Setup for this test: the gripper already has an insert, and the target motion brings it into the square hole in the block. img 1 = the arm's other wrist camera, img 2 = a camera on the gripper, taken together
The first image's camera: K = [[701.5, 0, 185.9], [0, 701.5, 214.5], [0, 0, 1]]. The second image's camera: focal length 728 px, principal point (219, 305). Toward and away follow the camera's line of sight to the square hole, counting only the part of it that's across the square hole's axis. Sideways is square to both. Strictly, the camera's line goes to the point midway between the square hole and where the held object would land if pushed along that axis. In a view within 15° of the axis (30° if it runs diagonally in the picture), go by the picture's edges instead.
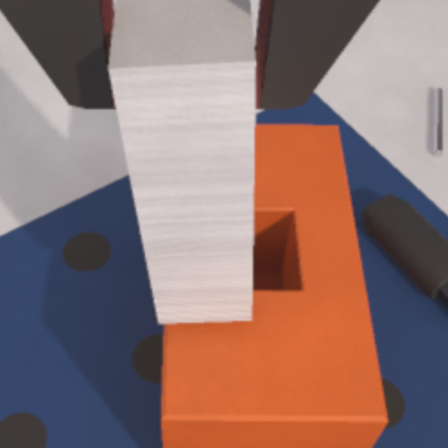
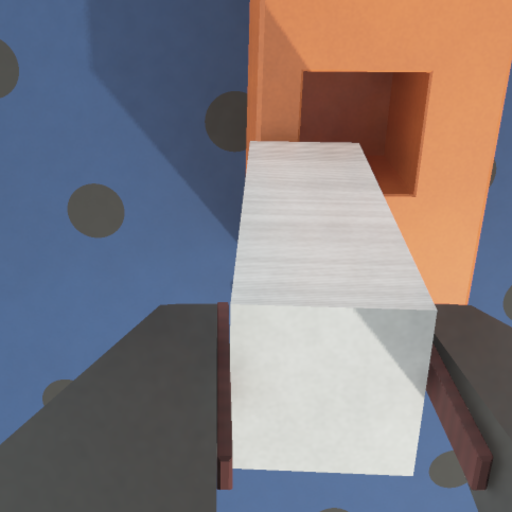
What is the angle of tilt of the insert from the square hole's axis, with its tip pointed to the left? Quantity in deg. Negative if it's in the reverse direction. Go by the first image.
-3.9
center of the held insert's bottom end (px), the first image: (204, 282)
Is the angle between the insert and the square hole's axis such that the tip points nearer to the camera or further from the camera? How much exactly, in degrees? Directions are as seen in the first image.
0.7 degrees nearer
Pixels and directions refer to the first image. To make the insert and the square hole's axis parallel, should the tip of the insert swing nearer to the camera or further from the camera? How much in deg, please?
0.7 degrees further
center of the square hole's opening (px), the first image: (249, 247)
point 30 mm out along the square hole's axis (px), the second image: (393, 179)
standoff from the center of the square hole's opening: 2 mm
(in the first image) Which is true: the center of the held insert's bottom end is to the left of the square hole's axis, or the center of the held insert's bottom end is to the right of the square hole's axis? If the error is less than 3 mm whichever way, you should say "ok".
left
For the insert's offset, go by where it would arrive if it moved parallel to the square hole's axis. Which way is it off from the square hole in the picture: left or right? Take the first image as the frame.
Left
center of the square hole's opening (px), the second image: (361, 135)
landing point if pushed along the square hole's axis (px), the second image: (300, 191)
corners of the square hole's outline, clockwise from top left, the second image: (303, 71), (430, 72), (414, 194), (296, 193)
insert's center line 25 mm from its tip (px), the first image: (199, 218)
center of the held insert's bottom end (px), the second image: (301, 194)
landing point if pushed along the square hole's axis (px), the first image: (204, 287)
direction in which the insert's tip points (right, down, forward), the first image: [0.07, 0.61, 0.79]
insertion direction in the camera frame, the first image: [0.00, 0.60, 0.80]
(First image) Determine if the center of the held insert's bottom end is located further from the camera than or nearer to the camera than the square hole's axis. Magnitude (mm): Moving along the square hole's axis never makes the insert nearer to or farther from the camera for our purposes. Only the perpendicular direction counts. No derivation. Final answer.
13 mm nearer
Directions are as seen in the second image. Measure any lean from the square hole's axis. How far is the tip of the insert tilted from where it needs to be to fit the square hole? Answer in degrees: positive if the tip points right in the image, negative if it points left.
+2.8°
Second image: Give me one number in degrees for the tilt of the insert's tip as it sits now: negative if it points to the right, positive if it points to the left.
-2.8°
